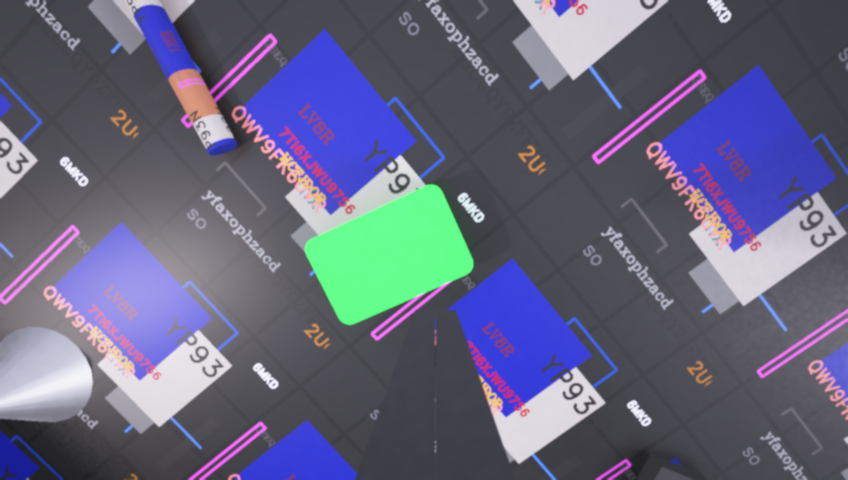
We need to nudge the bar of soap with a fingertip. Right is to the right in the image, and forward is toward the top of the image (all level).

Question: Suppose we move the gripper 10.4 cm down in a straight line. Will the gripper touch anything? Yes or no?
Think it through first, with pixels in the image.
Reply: Path of the gripper's tip: (435, 326) to (435, 260)
Height above the table: 11.0 cm to 0.6 cm
After 8.4 cm, a finger hits the bar of soap at (444, 277).
Answer: Yes
